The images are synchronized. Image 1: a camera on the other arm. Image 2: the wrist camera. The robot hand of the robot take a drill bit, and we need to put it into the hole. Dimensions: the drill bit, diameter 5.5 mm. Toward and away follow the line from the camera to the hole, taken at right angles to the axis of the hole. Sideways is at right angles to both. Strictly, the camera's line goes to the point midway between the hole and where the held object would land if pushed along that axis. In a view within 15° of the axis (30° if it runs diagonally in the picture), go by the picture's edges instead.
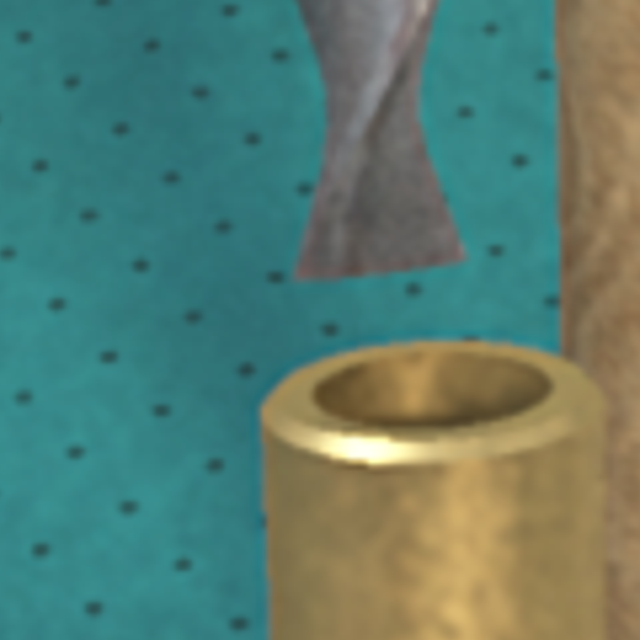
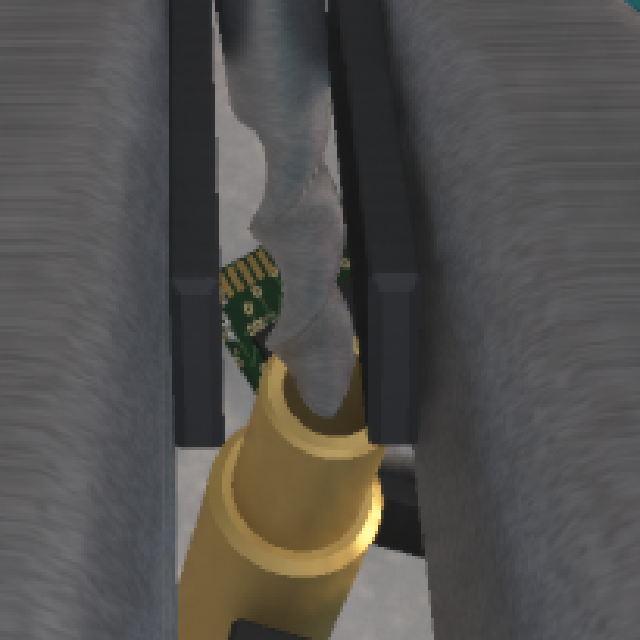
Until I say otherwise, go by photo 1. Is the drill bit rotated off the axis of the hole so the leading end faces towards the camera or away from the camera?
towards
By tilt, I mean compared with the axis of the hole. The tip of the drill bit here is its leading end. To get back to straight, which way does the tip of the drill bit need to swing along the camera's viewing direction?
Away from the camera
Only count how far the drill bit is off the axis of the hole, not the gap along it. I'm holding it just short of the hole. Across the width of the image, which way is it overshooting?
To the left.
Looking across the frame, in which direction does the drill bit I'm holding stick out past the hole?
To the left.
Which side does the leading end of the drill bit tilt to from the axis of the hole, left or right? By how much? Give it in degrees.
1° right
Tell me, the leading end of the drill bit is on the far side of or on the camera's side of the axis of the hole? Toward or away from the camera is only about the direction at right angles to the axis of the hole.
far side
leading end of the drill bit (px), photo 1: (380, 269)
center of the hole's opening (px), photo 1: (432, 390)
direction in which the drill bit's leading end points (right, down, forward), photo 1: [0.08, 0.95, 0.31]
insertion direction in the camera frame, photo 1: [0.07, 0.86, 0.50]
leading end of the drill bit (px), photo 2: (314, 382)
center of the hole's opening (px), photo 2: (332, 390)
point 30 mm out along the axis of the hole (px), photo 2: (418, 152)
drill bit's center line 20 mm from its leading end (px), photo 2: (295, 217)
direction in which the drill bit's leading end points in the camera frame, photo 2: [0.14, 0.60, 0.78]
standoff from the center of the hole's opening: 2.9 mm
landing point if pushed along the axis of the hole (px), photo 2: (307, 402)
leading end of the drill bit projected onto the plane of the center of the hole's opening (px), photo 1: (382, 376)
